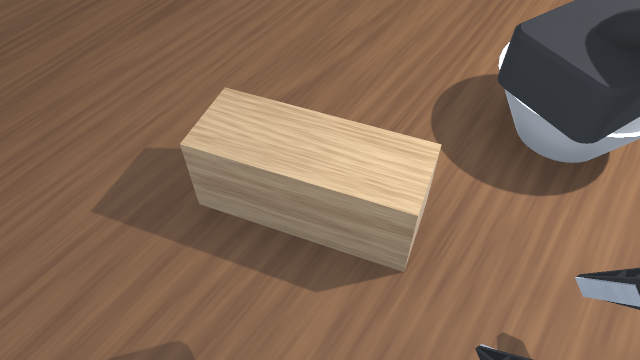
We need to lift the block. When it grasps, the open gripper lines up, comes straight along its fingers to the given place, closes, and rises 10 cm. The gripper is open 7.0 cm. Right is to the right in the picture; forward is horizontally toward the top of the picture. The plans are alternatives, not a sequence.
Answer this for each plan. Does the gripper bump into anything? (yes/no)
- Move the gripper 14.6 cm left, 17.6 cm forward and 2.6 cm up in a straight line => yes
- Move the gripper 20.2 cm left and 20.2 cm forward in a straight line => yes
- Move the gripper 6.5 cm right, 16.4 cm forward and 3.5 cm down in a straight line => yes
